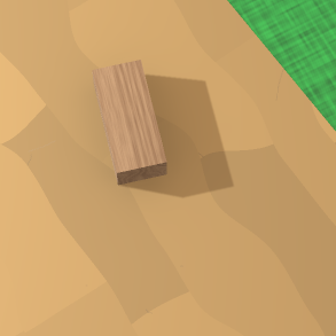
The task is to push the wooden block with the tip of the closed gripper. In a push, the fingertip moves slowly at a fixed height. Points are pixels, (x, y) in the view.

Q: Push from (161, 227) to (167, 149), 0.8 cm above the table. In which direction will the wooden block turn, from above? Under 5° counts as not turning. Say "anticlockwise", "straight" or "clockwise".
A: anticlockwise
